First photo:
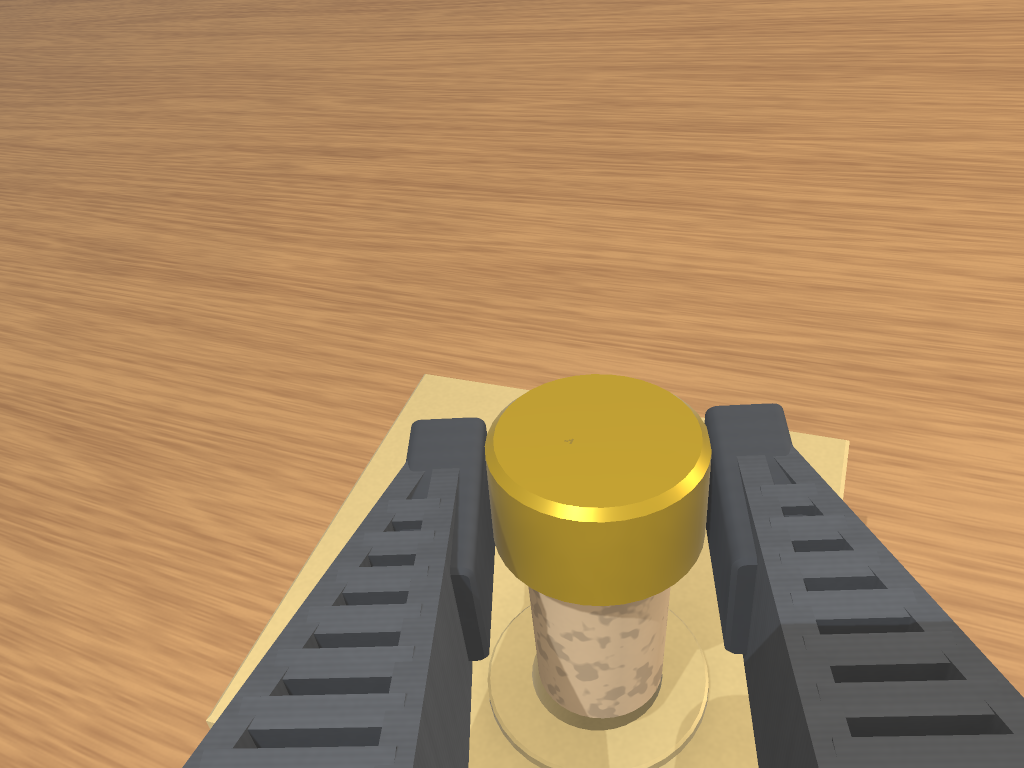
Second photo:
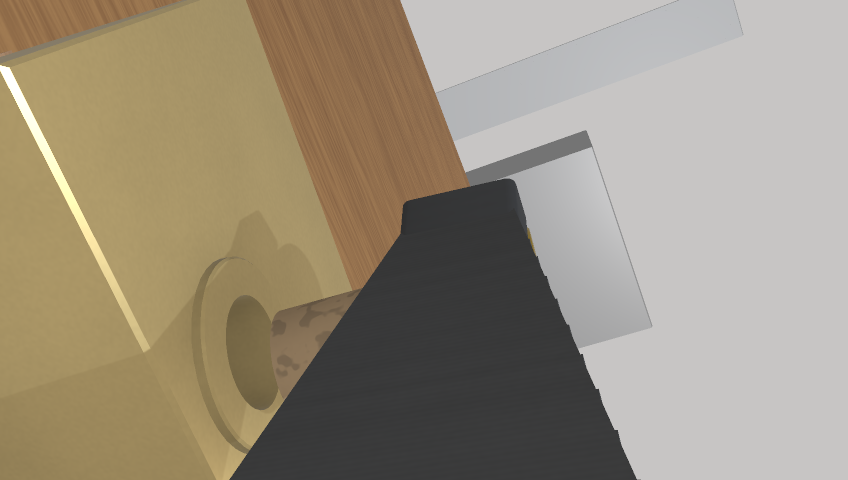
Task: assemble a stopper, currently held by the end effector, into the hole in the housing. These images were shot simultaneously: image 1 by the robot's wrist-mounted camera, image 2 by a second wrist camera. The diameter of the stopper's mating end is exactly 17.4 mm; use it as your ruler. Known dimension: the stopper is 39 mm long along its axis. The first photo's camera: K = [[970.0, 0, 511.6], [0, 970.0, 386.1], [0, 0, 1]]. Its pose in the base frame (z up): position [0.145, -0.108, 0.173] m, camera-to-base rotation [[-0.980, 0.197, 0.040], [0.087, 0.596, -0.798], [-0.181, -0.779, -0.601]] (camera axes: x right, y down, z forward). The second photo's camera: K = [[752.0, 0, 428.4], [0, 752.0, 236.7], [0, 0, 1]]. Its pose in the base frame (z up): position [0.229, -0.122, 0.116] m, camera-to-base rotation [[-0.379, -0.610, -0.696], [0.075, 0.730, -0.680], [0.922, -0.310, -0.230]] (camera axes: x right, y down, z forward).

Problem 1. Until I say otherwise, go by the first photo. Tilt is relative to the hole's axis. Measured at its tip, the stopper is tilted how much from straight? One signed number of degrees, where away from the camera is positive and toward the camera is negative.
-3°
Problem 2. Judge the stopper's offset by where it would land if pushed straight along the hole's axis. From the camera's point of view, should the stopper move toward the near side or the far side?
Toward the far side.
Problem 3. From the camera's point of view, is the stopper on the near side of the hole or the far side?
The near side.
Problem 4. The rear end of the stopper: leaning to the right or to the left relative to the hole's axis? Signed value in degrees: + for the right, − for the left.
1
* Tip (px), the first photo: (599, 664)
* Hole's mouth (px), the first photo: (596, 671)
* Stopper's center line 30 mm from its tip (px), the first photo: (597, 497)
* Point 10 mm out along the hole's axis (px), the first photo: (594, 627)
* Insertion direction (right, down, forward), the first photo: [0.08, 0.77, 0.64]
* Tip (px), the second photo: (292, 362)
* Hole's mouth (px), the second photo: (254, 351)
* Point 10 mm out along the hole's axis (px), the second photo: (314, 339)
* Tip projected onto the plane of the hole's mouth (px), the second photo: (252, 371)
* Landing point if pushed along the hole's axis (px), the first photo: (601, 693)
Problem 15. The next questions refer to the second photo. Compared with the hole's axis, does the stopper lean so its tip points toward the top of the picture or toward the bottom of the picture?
Down
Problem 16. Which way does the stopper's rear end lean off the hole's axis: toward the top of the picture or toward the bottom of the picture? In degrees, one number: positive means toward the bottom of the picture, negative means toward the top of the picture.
-2
